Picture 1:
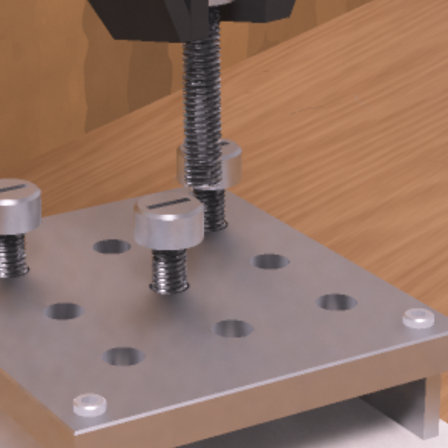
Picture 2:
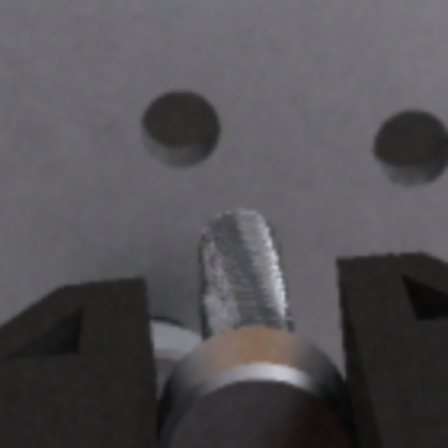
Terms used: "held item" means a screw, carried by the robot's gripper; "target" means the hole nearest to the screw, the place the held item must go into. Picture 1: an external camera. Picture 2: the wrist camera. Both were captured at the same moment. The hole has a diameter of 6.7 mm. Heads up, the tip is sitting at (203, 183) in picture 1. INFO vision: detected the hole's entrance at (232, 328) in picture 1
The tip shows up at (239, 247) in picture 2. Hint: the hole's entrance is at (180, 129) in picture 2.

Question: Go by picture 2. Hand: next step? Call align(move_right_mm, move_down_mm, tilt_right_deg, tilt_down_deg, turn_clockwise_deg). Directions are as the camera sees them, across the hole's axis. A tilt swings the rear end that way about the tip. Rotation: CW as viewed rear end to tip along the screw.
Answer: align(-3.7, -2.7, 1, -3, 0)

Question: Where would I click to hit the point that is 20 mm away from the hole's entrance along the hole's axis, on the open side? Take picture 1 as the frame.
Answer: (232, 210)

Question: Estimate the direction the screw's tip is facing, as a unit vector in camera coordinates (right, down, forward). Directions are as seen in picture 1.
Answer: [0.04, 0.94, 0.34]

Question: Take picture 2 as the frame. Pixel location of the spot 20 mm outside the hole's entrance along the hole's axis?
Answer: (186, 194)

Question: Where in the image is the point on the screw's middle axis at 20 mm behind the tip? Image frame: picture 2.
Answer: (249, 358)

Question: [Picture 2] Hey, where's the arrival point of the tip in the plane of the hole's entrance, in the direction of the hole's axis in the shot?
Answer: (224, 160)

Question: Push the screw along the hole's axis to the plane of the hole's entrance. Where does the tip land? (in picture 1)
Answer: (203, 328)
